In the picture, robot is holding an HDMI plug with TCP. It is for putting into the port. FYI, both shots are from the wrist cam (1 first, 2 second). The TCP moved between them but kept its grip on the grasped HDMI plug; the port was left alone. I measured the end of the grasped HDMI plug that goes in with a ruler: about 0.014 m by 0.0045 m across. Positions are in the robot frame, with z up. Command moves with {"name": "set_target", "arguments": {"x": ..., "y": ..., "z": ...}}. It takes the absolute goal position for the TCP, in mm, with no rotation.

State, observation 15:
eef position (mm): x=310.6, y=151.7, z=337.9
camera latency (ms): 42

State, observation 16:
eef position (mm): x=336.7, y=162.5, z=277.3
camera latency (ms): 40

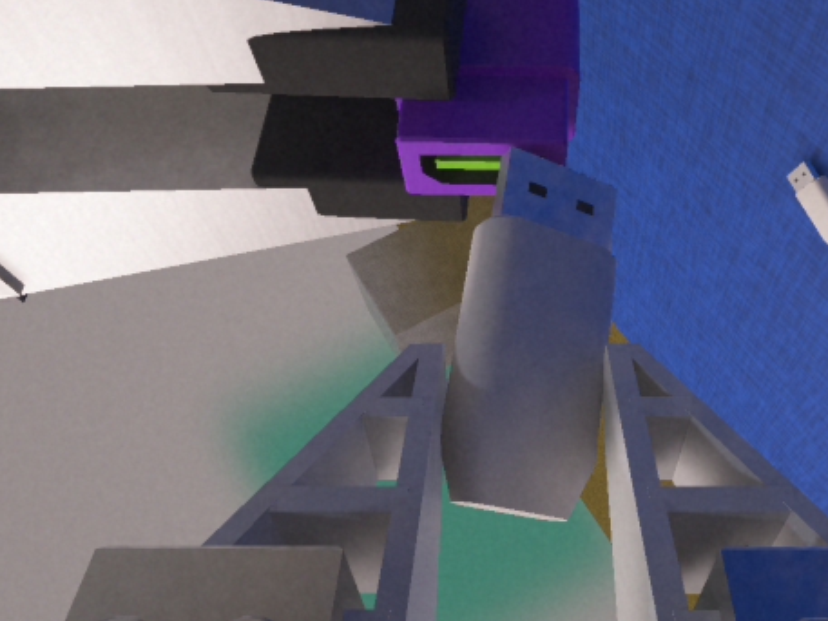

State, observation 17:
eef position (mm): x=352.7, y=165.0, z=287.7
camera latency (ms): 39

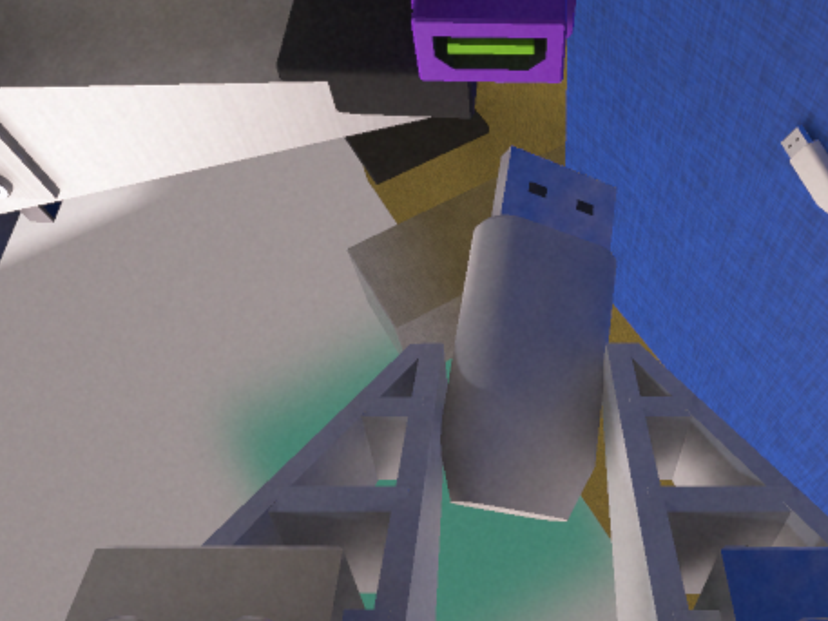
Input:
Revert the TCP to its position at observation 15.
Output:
{"name": "set_target", "arguments": {"x": 310.6, "y": 151.7, "z": 337.9}}
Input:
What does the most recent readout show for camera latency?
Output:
39 ms
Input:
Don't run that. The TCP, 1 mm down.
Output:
{"name": "set_target", "arguments": {"x": 352.7, "y": 165.0, "z": 286.7}}
